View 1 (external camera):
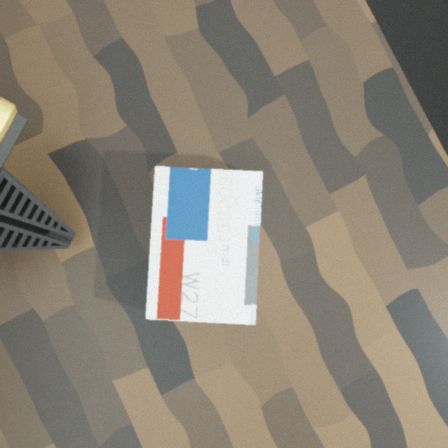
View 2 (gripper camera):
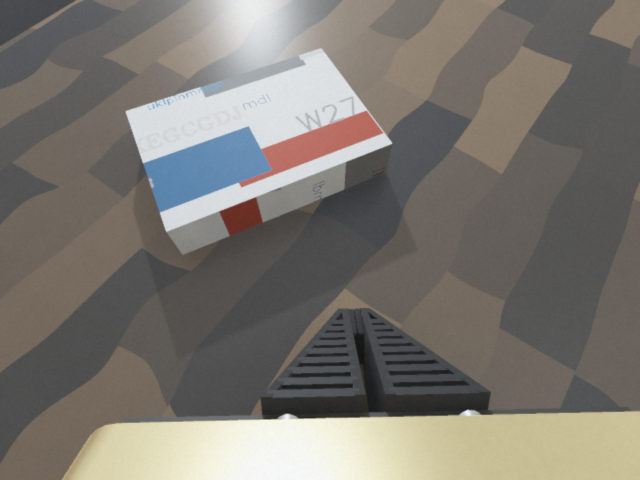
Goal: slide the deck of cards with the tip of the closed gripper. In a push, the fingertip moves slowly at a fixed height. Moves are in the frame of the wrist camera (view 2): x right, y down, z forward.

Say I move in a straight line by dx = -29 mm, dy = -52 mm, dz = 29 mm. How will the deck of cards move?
It slides along with almost no turn.

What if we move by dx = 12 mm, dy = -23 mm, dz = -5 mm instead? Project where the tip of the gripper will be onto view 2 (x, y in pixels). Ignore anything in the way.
[394, 254]
